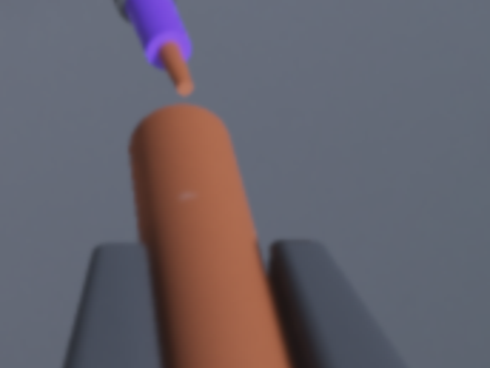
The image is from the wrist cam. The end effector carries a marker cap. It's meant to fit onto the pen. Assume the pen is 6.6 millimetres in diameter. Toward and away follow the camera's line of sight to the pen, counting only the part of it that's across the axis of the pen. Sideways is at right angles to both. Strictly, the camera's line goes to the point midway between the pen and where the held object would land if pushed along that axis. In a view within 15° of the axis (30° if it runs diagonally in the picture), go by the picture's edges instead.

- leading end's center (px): (179, 147)
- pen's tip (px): (185, 88)
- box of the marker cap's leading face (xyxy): [128, 103, 230, 190]
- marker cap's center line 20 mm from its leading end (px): (202, 266)
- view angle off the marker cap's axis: 35°
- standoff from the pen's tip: 10 mm
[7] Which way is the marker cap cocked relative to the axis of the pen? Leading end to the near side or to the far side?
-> far side
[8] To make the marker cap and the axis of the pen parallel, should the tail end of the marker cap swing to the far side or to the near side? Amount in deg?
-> 6° to the far side
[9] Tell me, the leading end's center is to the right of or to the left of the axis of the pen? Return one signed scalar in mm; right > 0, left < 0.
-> -3
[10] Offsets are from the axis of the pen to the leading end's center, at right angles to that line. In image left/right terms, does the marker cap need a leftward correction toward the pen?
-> No
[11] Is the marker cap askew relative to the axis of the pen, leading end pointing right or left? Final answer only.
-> right
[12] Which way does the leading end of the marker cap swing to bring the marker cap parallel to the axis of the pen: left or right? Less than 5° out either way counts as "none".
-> left
